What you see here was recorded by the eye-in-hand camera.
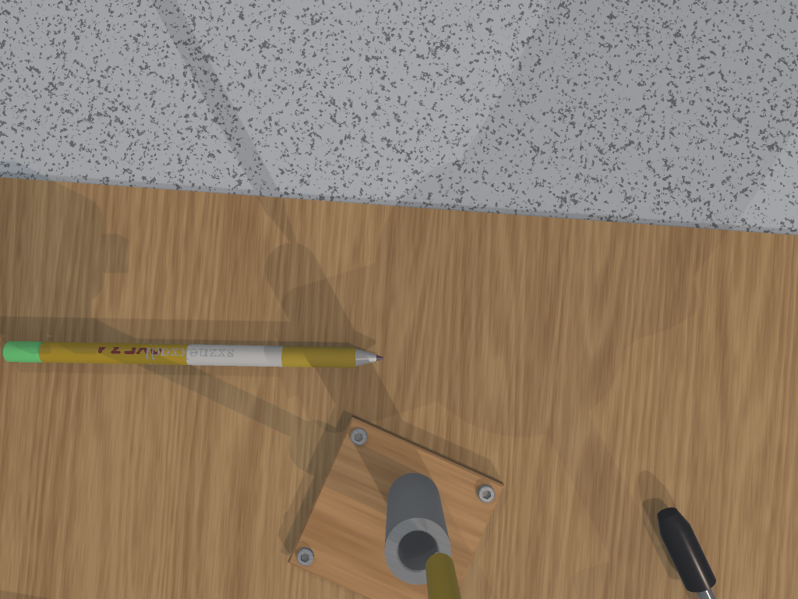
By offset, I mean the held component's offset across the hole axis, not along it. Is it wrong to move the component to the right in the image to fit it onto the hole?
Yes
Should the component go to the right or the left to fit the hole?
It should go to the left.
